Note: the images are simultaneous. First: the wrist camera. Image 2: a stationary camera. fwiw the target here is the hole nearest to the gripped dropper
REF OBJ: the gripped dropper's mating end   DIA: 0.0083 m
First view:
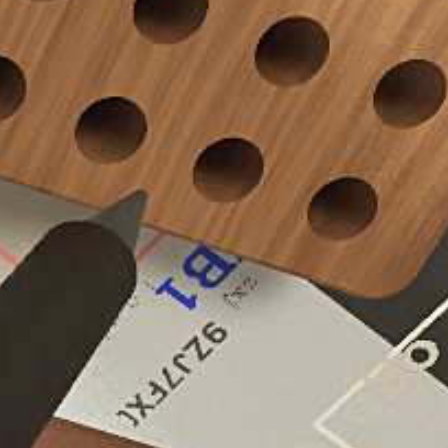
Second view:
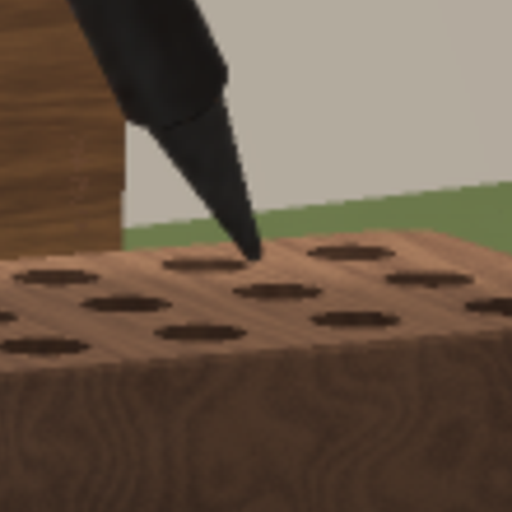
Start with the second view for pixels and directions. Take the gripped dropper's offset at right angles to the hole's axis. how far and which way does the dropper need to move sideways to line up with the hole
5.1 mm left
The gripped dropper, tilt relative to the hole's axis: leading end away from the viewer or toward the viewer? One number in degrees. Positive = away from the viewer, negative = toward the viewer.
27
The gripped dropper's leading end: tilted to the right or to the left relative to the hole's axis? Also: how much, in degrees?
21 degrees right
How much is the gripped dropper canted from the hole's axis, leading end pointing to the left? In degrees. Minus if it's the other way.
-21
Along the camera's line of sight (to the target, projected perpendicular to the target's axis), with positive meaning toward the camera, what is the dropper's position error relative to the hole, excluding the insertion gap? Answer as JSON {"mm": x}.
{"mm": 2.6}
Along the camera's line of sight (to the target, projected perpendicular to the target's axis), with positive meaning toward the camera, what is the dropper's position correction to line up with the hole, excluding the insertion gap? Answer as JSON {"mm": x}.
{"mm": -2.6}
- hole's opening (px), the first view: (110, 130)
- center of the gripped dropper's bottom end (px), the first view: (141, 195)
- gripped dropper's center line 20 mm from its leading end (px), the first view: (89, 262)
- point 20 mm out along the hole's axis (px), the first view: (170, 191)
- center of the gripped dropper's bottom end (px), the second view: (255, 256)
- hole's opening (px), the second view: (200, 333)
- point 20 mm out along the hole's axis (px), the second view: (203, 130)
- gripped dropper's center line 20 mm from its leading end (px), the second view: (179, 100)
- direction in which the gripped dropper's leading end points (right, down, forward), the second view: [0.48, 0.71, 0.51]
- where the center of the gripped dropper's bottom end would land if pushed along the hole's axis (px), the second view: (254, 338)
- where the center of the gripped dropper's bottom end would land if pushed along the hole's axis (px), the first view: (119, 171)
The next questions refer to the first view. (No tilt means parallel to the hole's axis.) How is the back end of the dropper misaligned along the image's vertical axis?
Tilted down
